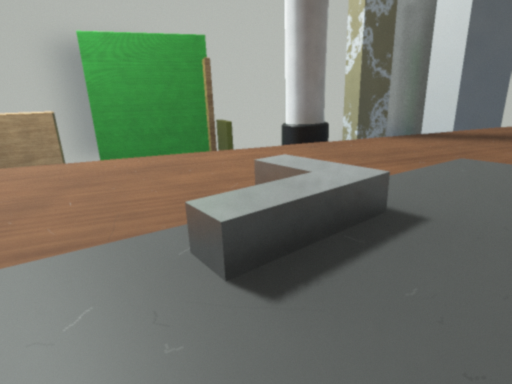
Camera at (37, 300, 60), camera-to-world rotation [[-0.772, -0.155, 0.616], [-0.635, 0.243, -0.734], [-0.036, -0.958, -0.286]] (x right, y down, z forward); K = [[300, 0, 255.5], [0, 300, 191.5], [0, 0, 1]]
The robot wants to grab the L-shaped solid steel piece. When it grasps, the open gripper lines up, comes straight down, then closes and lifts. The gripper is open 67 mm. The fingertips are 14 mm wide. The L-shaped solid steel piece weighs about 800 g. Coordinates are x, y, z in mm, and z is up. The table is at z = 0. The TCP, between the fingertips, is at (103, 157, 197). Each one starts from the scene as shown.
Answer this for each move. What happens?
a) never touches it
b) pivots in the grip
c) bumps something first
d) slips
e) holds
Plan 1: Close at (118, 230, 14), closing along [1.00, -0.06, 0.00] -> b
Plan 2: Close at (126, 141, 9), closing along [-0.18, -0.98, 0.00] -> e
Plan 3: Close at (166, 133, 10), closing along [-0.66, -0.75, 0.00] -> d
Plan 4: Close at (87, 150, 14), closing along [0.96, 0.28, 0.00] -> c
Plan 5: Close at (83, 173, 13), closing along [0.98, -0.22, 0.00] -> c
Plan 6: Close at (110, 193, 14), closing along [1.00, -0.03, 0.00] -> b
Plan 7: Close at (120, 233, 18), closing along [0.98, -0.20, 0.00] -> b
